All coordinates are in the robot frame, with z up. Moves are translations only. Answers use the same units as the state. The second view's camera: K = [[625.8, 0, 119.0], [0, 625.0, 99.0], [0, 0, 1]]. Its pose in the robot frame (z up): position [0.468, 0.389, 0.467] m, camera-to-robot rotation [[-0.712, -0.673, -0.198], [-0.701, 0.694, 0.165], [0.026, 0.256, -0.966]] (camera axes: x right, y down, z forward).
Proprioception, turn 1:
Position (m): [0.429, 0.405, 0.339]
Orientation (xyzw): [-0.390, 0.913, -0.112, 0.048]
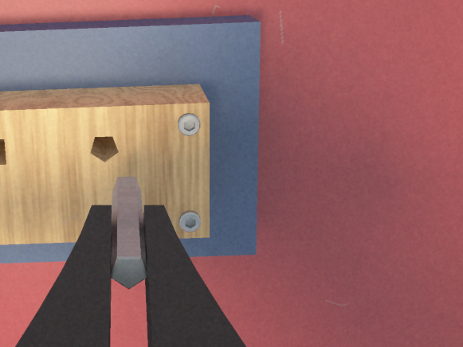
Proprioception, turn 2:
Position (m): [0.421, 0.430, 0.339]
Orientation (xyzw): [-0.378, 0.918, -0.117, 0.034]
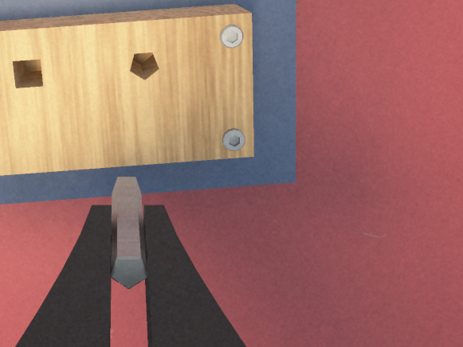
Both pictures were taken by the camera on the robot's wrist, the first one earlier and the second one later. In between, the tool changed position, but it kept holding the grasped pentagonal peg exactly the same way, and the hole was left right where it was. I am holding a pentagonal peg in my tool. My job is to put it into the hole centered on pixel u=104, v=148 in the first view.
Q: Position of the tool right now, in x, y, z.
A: [0.421, 0.430, 0.339]
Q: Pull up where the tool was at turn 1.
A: [0.429, 0.405, 0.339]
